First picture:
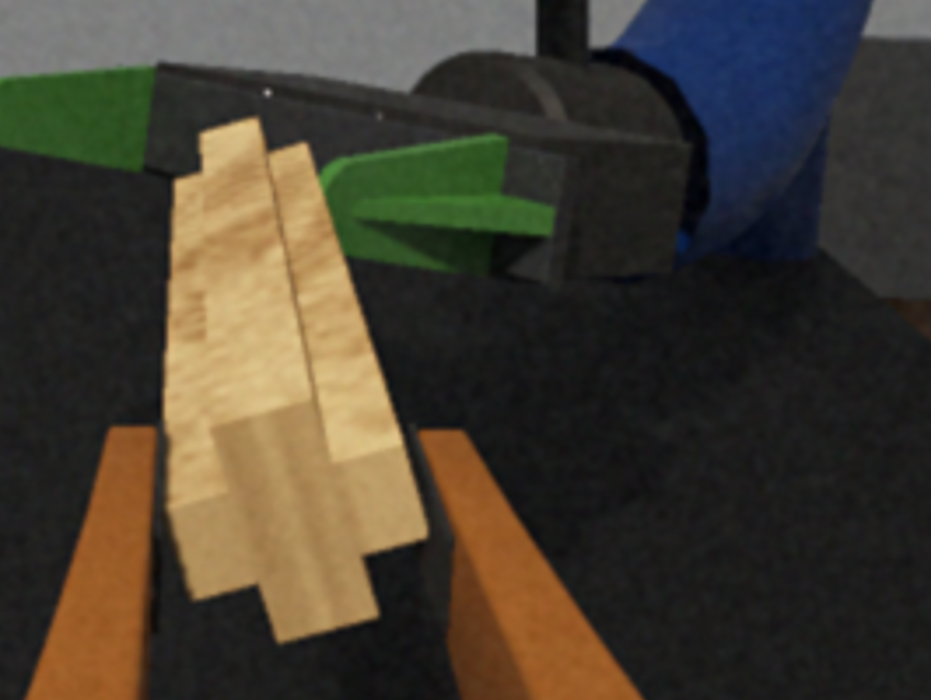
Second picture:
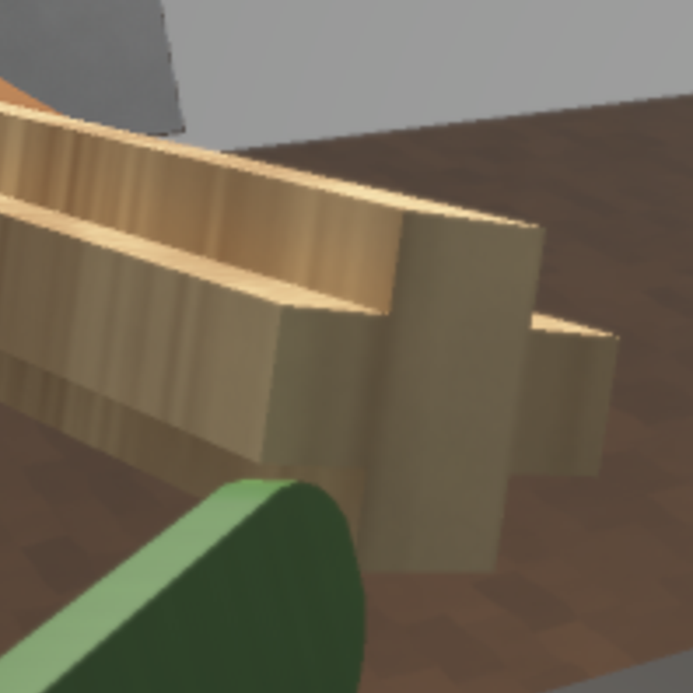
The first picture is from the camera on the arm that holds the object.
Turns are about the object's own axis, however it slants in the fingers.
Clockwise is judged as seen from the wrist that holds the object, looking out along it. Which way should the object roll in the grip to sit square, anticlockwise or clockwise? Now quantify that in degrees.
18 deg clockwise
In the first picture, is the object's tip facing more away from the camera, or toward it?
away
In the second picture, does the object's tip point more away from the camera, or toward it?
toward
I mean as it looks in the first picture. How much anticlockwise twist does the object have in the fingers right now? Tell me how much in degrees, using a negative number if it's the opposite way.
18
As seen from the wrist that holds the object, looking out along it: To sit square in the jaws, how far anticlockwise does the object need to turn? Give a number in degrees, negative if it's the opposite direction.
-18
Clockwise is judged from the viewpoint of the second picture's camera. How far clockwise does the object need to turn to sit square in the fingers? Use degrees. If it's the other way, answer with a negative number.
-18
